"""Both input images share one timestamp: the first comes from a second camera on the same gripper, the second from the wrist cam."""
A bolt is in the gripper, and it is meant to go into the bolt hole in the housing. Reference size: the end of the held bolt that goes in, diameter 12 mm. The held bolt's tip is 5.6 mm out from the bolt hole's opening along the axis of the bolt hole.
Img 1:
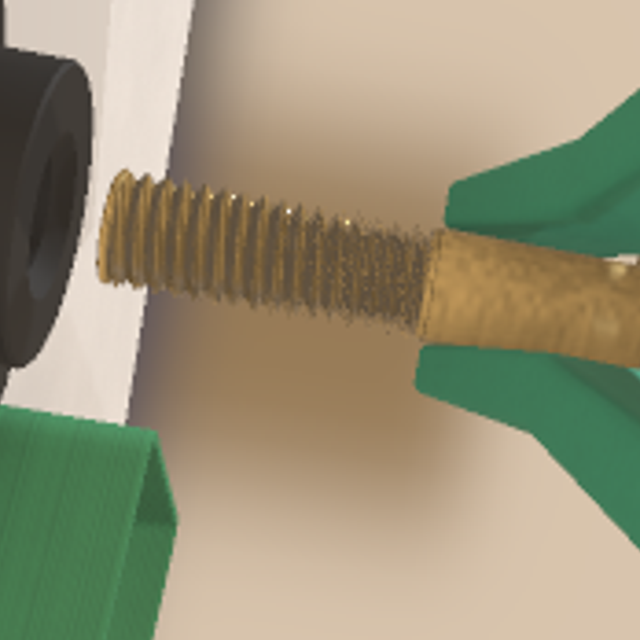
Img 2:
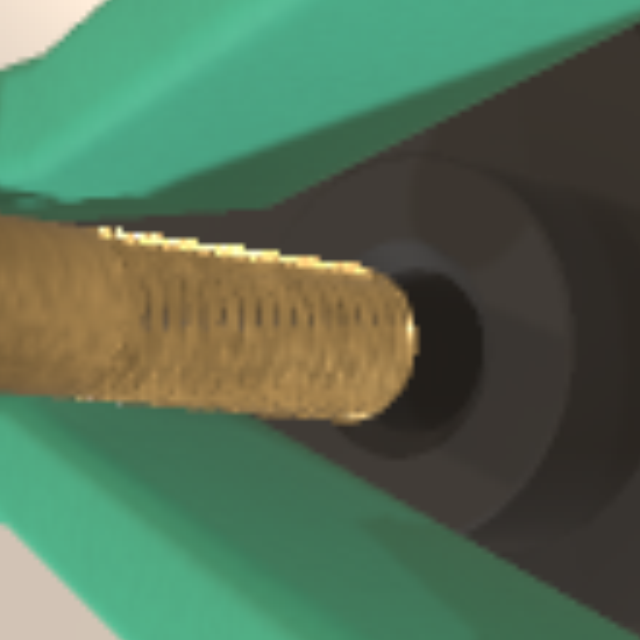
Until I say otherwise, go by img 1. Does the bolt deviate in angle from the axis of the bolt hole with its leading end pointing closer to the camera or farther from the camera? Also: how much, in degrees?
0 deg

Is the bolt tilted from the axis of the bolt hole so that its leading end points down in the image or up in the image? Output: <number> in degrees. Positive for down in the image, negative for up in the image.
0

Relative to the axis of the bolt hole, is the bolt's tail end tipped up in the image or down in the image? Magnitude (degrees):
0 deg
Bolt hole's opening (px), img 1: (53, 215)
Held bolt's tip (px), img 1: (110, 226)
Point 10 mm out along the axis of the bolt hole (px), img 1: (155, 234)
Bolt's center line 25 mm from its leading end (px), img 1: (361, 271)
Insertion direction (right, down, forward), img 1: [-0.98, -0.18, -0.11]
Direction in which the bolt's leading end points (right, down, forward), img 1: [-0.98, -0.18, -0.11]
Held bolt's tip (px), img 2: (356, 344)
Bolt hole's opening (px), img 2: (398, 349)
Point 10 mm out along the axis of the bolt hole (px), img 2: (318, 340)
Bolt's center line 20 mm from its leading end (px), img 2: (182, 324)
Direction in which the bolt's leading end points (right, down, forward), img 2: [0.71, 0.08, 0.70]
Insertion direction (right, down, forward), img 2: [0.71, 0.08, 0.70]
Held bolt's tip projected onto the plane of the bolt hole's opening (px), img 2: (400, 349)
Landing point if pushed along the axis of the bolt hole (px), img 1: (53, 215)
